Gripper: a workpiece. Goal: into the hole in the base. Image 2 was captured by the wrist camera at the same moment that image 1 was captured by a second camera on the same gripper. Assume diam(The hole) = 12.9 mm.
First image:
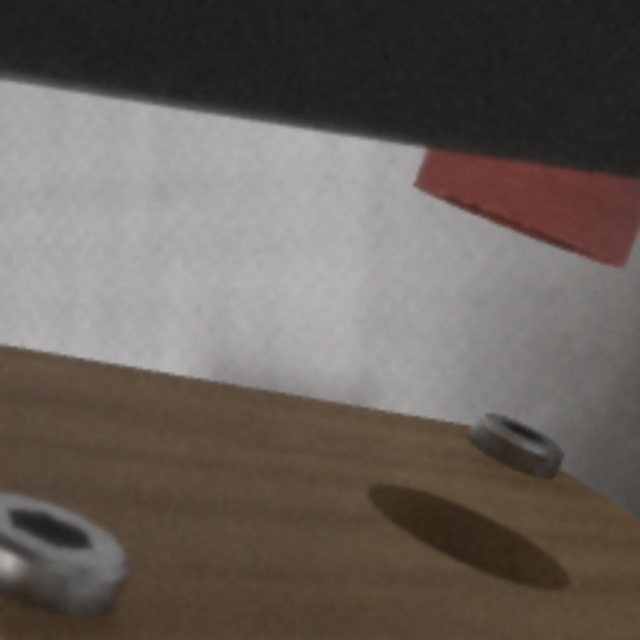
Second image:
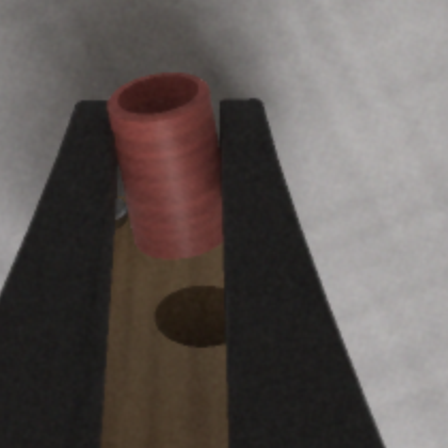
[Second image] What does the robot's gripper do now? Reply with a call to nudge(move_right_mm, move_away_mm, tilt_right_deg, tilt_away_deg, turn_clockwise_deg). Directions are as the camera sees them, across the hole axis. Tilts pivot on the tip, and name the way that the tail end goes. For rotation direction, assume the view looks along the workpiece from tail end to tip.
nudge(2.4, 5.1, 8, -4, 0)
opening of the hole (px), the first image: [470, 536]
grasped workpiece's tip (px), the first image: [519, 227]
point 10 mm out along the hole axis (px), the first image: [543, 381]
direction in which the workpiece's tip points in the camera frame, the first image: [-0.36, 0.93, 0.10]
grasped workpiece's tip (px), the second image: [183, 231]
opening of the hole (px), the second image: [202, 315]
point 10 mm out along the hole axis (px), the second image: [202, 254]
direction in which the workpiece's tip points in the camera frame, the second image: [0.14, 0.89, 0.44]
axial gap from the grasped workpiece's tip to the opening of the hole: 17.5 mm
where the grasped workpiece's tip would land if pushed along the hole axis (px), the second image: [185, 341]
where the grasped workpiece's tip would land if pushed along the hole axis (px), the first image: [388, 512]
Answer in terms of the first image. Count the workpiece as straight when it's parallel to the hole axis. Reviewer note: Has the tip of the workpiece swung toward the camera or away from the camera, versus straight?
The tip has swung 7.7° toward the camera.
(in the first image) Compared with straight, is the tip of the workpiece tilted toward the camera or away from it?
The tip is tilted 7.7° toward the camera.
